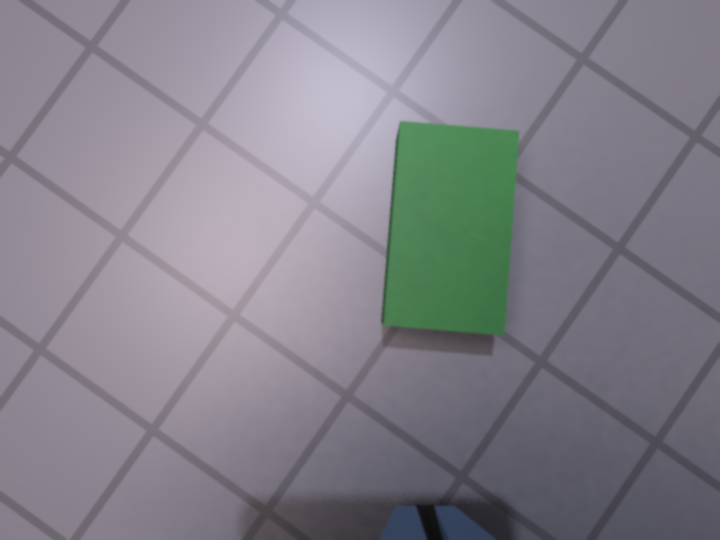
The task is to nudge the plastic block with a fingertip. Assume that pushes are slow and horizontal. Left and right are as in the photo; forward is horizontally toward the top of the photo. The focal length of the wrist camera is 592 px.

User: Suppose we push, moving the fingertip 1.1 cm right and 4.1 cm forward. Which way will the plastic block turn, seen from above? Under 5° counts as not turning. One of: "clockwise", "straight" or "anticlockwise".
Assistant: anticlockwise

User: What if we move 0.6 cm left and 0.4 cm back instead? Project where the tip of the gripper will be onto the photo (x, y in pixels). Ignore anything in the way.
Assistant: (392, 537)
